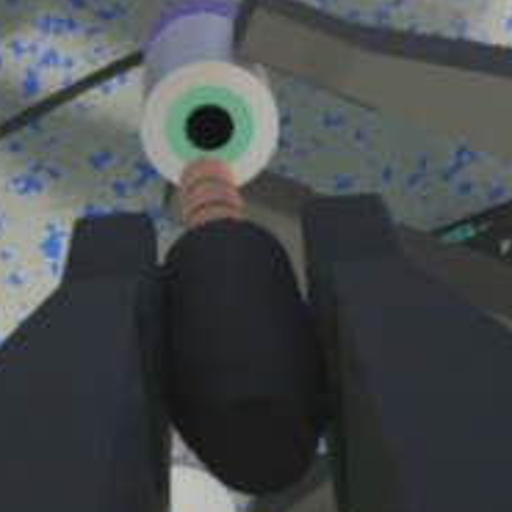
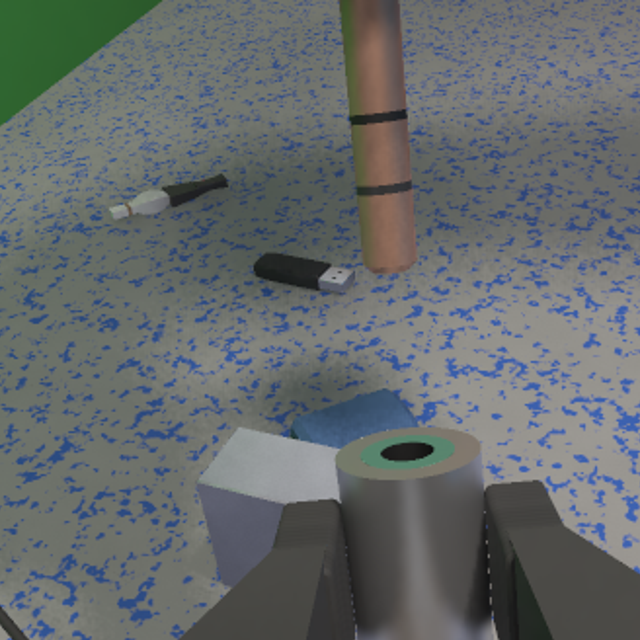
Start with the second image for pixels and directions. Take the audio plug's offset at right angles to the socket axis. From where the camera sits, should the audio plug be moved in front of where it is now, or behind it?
in front

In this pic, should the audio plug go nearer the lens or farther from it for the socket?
Nearer

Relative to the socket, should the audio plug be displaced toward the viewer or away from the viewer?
Toward the viewer

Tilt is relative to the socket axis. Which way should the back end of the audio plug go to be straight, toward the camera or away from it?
Away from the camera, by 2°.

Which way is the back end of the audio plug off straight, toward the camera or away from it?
Toward the camera, by 2°.

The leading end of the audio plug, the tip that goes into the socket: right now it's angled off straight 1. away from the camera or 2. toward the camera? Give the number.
1
